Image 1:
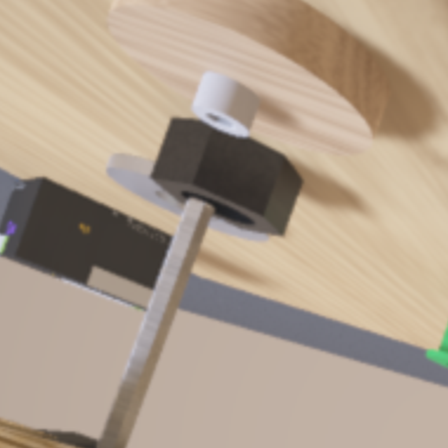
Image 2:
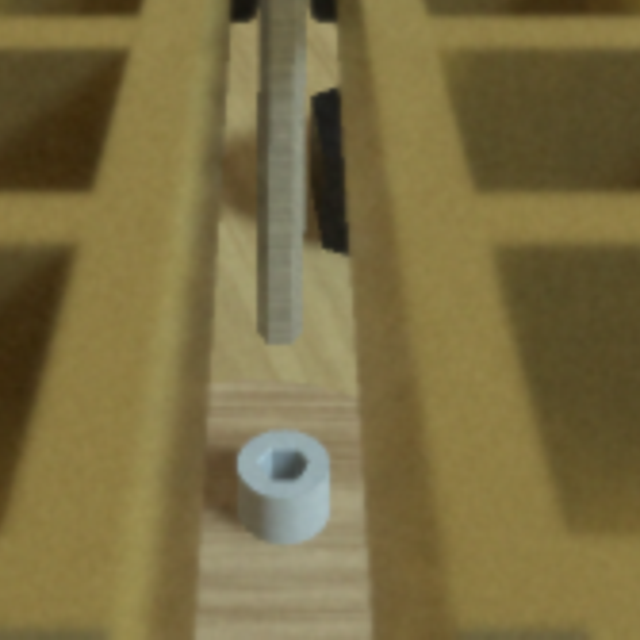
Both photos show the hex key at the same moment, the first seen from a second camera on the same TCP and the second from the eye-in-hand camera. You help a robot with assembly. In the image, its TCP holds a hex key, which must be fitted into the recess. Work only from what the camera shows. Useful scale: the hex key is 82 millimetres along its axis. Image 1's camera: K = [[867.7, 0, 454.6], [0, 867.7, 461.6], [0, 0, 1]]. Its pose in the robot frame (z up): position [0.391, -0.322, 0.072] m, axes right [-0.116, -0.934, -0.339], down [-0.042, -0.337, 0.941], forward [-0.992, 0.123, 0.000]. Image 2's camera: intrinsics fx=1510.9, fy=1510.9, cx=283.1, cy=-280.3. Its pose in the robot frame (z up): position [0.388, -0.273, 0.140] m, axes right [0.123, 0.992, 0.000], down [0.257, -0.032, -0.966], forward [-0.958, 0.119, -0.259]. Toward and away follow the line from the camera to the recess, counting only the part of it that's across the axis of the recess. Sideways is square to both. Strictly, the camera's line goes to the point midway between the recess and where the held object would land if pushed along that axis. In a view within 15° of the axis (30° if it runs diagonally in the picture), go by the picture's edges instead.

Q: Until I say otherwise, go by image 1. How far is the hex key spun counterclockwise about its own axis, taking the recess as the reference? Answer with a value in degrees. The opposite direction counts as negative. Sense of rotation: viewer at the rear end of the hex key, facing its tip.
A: 1

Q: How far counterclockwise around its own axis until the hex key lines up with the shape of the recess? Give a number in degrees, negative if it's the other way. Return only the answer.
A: -1

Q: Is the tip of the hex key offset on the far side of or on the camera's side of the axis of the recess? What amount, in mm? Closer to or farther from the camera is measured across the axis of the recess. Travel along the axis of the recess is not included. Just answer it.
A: far side, 2 mm

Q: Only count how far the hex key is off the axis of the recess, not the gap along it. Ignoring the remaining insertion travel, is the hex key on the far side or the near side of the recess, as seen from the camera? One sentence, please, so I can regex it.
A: It is on the far side.

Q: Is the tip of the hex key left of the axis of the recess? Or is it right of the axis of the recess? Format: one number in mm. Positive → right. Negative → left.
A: 1
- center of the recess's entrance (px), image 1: [220, 121]
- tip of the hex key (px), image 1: [201, 203]
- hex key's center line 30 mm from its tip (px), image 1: [131, 393]
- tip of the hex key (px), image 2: [279, 334]
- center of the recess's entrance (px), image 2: [283, 463]
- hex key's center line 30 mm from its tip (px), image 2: [282, 37]
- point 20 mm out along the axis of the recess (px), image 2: [283, 274]
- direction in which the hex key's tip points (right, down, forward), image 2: [-0.01, 0.97, 0.26]
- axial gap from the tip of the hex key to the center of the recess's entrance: 12 mm
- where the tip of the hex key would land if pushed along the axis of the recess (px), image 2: [279, 441]
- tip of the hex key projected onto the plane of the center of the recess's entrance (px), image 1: [228, 129]

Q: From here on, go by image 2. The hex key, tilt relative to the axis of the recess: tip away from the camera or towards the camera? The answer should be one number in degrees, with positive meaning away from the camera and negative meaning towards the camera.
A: 0

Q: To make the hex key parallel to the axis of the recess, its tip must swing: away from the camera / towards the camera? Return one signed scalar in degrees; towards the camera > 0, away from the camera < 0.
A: 0
